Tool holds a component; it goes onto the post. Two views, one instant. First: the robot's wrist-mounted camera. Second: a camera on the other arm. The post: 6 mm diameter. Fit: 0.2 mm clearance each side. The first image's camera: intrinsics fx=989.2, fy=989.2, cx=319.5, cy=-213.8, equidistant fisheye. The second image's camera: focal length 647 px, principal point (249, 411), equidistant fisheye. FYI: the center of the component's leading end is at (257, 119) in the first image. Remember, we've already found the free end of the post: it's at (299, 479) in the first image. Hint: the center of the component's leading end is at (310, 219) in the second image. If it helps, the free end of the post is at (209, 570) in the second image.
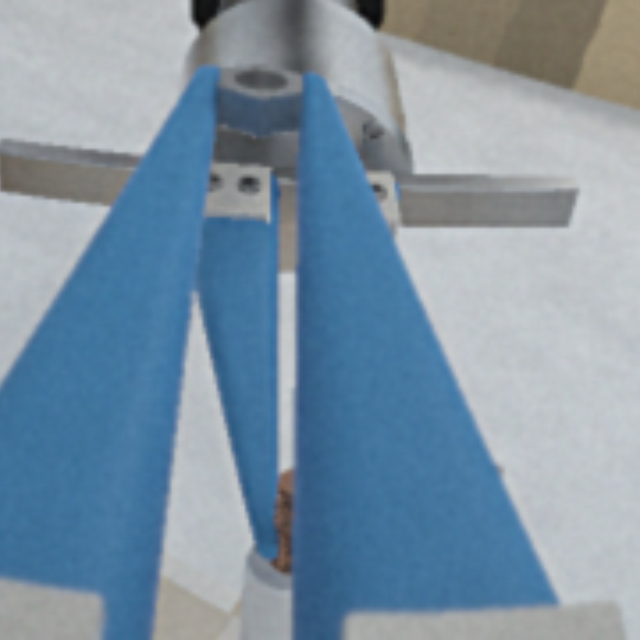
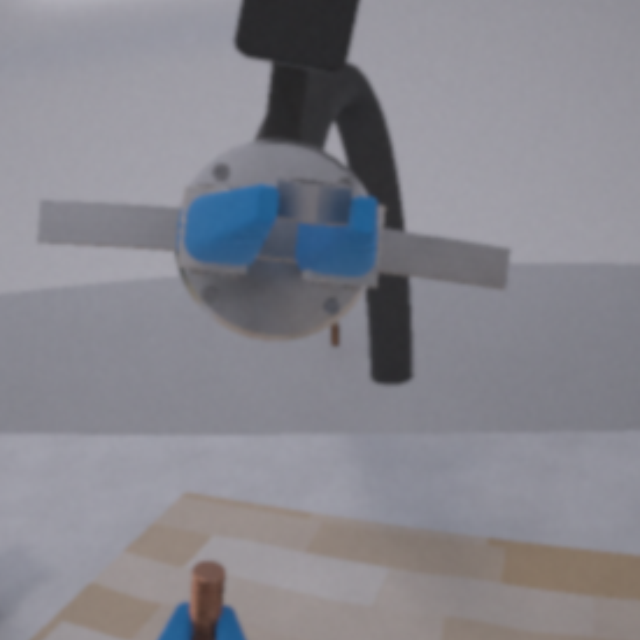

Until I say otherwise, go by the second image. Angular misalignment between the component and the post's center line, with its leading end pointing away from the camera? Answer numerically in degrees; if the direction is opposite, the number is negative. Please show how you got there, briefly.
If it were straight, the component would be seen about 83° from end-on
It's seen about 83° from end-on
Its tail end leans 83 - 83 = 0°
Final answer: 0

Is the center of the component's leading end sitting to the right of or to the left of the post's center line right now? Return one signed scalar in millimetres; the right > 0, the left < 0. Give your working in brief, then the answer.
Leading end at (310, 219), post at (209, 570)
Gap along the axis ≈ 59.8 mm
Pushed straight on, it lands at (264, 572)
Its miss has a component of 55.6 px to the right
Scale that way ≈ 5.8 px/mm
Offset = 55.6 / 5.8 = 9.6 mm
Final answer: 9.6
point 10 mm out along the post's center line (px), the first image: (304, 432)
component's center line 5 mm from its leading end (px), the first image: (261, 80)
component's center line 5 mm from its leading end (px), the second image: (314, 183)
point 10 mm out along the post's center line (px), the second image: (212, 523)
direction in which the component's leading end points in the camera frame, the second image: [-0.09, 0.90, 0.42]
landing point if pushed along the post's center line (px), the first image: (231, 478)
